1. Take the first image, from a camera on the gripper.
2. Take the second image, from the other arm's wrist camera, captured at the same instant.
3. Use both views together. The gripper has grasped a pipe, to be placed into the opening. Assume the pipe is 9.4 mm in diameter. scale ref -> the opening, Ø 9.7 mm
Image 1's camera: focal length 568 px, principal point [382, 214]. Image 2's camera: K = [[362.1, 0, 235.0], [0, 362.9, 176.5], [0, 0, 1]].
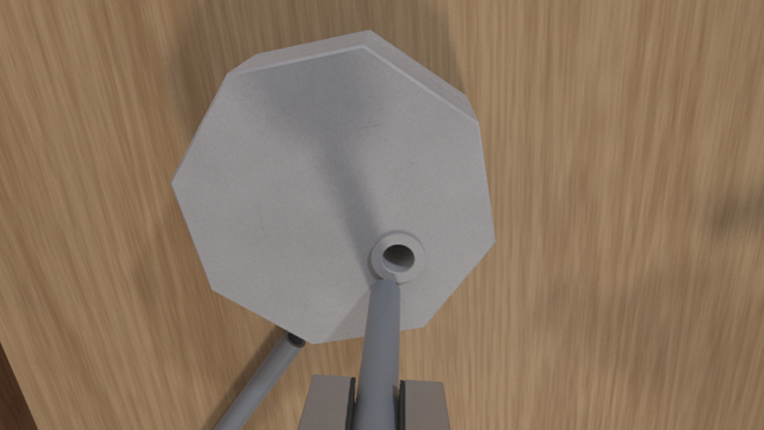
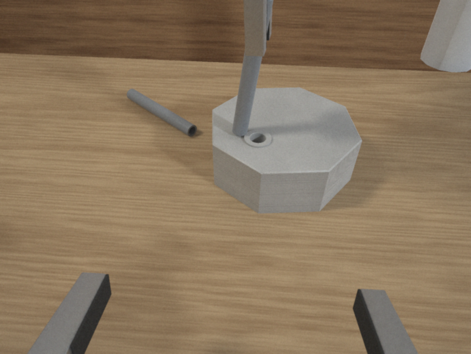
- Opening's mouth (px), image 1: [398, 259]
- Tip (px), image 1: [385, 292]
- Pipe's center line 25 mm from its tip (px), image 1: [382, 332]
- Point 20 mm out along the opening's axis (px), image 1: [397, 295]
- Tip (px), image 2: [239, 131]
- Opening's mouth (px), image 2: [257, 137]
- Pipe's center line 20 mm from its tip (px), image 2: [244, 102]
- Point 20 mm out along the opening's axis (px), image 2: [259, 109]
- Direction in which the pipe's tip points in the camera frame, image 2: [-0.14, 0.71, 0.69]
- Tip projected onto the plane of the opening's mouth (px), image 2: [239, 132]
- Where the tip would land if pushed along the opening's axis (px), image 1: [385, 291]

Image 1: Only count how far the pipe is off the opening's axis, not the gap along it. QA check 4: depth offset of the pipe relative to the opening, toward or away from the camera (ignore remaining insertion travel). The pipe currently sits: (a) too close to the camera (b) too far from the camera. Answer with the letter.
b

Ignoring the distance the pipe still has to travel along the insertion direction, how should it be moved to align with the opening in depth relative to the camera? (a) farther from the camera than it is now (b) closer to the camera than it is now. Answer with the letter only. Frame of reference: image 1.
b

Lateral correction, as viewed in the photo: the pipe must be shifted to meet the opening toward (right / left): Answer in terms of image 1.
Right

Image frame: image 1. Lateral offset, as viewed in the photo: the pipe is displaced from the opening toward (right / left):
Left

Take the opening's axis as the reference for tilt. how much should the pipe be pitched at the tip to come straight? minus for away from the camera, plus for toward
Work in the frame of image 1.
+7°
